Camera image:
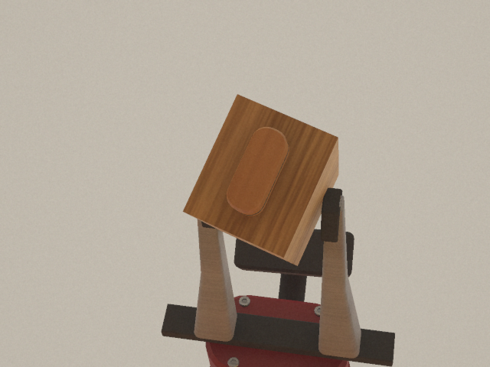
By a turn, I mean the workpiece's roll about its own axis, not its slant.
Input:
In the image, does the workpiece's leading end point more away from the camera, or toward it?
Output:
toward
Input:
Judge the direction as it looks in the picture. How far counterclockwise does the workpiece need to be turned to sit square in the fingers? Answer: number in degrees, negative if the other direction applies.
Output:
18
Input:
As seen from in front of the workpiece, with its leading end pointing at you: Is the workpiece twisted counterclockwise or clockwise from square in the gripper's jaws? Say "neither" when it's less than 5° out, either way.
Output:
clockwise
